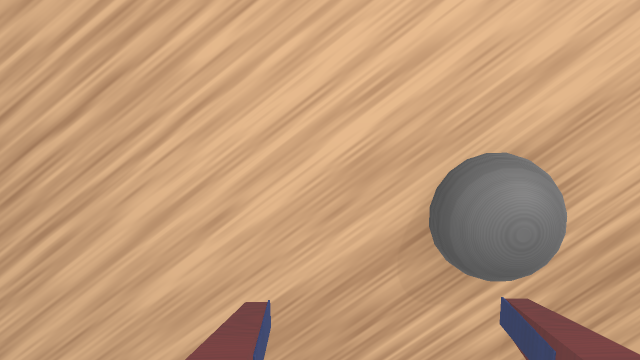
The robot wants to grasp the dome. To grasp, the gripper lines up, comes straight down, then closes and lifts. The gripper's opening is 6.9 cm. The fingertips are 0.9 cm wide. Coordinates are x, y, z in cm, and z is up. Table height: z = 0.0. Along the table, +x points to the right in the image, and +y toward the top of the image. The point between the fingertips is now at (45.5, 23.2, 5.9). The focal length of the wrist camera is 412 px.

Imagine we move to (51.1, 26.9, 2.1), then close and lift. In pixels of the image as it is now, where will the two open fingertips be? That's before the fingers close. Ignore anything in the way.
(428, 171) and (612, 169)

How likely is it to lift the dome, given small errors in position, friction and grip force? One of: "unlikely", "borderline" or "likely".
unlikely
